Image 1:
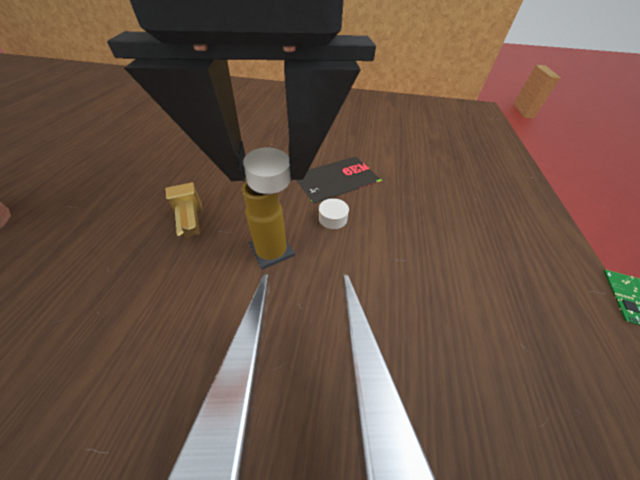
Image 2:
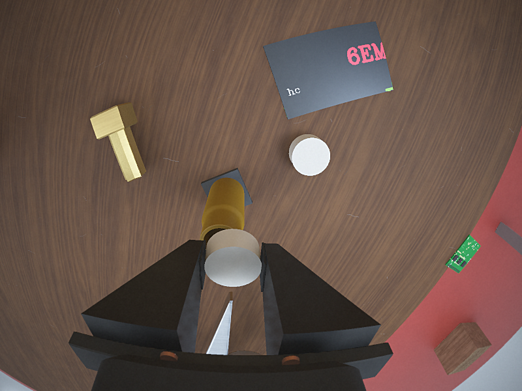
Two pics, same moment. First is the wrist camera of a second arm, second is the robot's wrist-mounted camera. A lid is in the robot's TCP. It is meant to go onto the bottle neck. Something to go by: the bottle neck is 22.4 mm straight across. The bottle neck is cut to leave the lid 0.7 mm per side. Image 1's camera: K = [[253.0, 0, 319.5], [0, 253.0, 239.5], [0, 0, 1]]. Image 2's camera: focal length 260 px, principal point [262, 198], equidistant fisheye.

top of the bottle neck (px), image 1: [259, 187]
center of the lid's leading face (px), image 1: [268, 178]
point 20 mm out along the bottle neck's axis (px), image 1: [254, 159]
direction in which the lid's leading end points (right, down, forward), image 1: [-0.08, 0.58, 0.81]
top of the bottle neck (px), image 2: [220, 242]
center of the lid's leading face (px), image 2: [232, 249]
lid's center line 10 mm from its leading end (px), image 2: [233, 263]
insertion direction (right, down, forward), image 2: [-0.07, -0.43, 0.90]
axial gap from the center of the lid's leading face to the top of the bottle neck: 5.9 mm
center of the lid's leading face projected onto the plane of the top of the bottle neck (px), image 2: [233, 243]
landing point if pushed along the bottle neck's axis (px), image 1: [270, 186]
